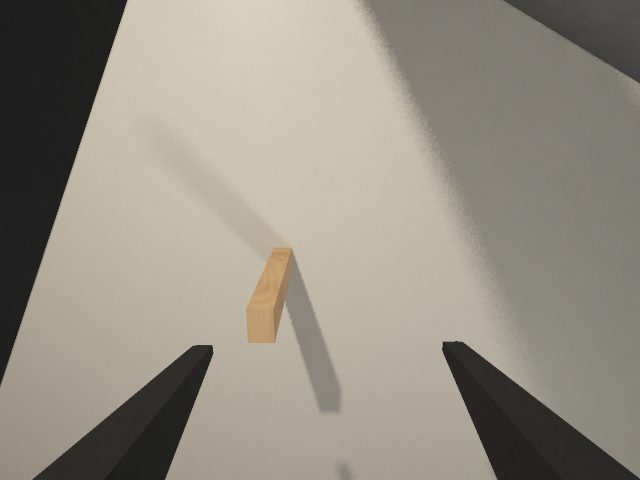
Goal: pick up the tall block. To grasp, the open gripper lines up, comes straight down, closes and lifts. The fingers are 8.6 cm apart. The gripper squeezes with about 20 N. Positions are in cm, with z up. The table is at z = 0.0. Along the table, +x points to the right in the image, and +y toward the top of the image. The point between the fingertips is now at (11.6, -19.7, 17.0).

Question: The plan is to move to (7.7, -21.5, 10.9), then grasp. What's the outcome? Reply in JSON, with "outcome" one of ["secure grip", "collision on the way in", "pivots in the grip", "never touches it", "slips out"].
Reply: {"outcome": "secure grip"}

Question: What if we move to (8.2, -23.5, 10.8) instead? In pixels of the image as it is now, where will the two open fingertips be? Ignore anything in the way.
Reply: (190, 349) and (342, 347)

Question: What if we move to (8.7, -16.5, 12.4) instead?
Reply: (174, 235) and (356, 231)

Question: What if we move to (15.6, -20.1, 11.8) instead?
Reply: (321, 300) and (490, 298)
